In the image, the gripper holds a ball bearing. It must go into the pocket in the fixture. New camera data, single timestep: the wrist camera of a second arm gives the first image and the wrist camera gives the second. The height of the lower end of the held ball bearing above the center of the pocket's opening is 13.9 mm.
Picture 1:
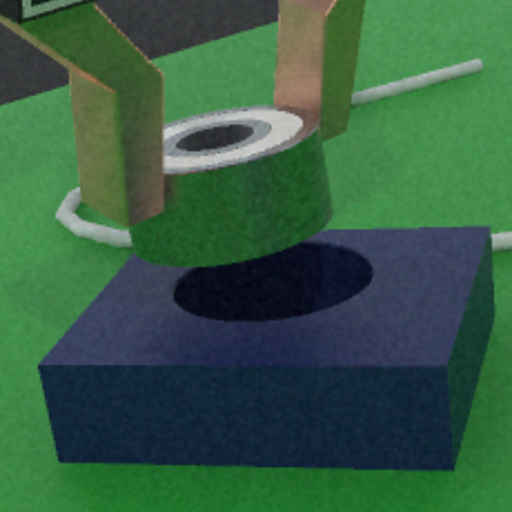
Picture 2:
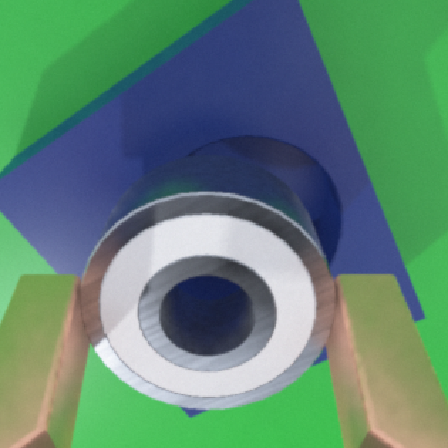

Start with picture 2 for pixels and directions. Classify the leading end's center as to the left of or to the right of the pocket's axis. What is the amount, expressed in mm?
left, 8 mm
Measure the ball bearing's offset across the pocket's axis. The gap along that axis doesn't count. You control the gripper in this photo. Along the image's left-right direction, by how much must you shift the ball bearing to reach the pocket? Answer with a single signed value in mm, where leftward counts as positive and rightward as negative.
-8 mm
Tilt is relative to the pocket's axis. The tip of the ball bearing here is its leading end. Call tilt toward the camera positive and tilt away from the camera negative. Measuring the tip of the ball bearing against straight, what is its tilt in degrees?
-3°
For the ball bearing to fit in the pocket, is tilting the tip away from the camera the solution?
No
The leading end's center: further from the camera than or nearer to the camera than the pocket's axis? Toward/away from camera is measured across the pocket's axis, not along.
nearer
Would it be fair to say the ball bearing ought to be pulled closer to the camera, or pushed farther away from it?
pushed
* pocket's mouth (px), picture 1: (272, 279)
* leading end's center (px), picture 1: (232, 226)
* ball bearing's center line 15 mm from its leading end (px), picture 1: (218, 155)
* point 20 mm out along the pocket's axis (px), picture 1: (261, 187)
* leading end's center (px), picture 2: (209, 264)
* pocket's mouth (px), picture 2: (244, 237)
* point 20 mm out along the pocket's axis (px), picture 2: (251, 287)
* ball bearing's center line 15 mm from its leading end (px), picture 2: (207, 306)
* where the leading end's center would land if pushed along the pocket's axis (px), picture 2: (208, 232)
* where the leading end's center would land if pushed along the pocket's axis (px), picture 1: (241, 290)
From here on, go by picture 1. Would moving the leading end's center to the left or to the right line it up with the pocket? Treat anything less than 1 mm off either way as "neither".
right
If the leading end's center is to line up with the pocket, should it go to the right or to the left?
right
